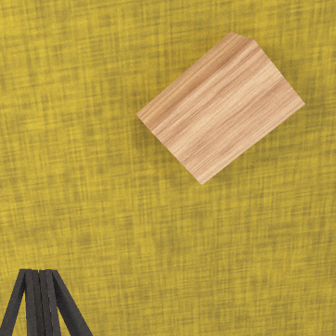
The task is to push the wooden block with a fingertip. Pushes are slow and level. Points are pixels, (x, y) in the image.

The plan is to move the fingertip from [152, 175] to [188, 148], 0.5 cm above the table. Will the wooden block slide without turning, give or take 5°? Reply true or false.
false
